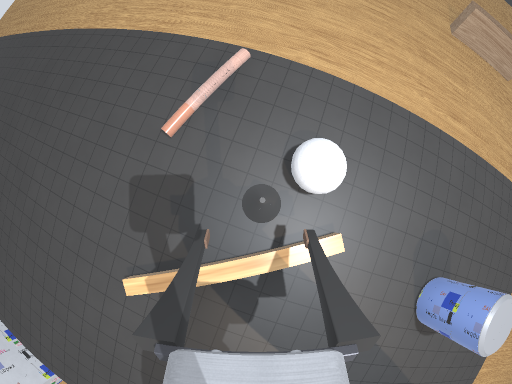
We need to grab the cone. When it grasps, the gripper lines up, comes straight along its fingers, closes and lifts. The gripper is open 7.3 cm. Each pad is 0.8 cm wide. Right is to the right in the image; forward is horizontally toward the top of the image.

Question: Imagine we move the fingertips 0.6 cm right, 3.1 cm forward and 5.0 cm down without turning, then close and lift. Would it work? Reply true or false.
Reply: true

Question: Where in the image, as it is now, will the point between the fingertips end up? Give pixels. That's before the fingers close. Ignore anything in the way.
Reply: (262, 199)

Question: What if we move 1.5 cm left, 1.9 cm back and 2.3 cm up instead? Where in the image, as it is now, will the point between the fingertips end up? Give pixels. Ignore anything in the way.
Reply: (234, 262)

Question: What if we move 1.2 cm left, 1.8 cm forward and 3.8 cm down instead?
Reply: (244, 211)

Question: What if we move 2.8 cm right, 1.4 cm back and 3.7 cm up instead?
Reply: (300, 258)
